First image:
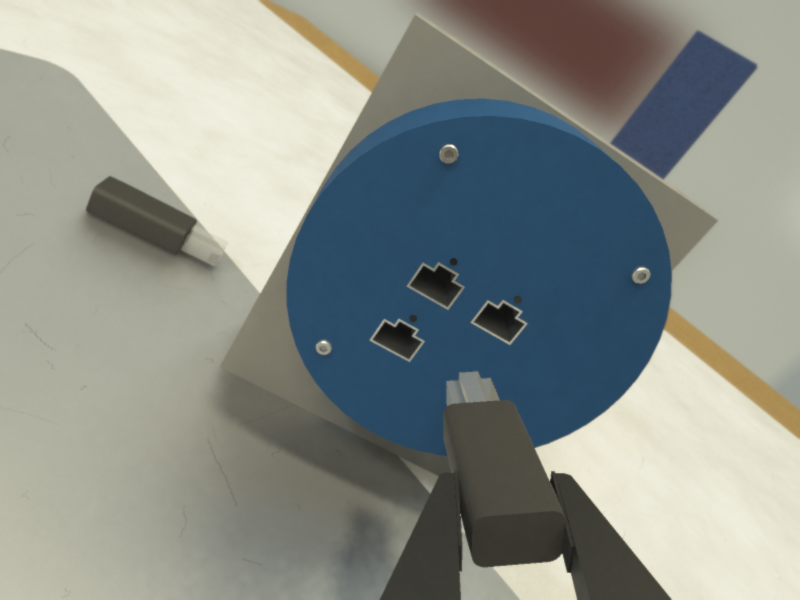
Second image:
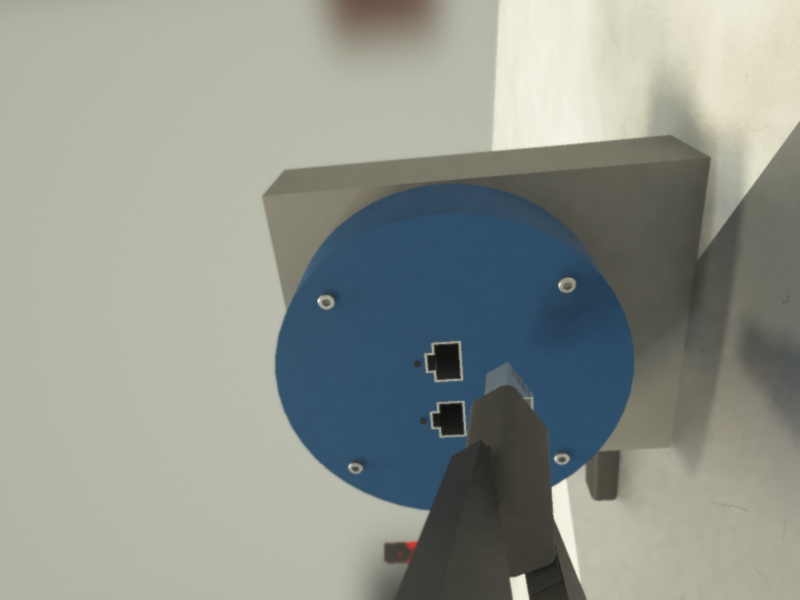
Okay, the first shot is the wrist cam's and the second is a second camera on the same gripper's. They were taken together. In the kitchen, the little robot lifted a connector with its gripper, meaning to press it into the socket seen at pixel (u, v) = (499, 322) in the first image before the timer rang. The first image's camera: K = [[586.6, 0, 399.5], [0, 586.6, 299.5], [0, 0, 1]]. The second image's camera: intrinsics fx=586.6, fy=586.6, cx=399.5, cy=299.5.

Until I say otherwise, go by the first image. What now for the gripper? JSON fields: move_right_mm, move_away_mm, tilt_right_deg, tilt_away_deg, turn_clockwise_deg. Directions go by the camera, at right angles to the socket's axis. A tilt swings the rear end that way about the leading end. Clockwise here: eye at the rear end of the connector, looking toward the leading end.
{"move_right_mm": 10.7, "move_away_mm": -11.8, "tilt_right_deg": -7, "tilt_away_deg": 4, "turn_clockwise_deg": 33}
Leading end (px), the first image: (468, 390)
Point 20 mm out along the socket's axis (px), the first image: (507, 363)
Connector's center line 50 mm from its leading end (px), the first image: (515, 531)
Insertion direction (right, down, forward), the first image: [0.04, -0.46, 0.89]
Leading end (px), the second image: (510, 383)
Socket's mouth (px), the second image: (447, 361)
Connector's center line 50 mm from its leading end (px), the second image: (506, 531)
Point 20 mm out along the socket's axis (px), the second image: (449, 405)
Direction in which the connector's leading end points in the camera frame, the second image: [0.18, -0.42, 0.89]
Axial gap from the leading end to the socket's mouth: 12.0 mm
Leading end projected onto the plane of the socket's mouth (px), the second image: (504, 358)
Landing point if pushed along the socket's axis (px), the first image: (465, 364)
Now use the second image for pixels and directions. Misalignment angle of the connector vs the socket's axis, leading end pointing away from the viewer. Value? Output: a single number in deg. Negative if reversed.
3
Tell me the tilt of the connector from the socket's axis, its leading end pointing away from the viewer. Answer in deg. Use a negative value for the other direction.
3
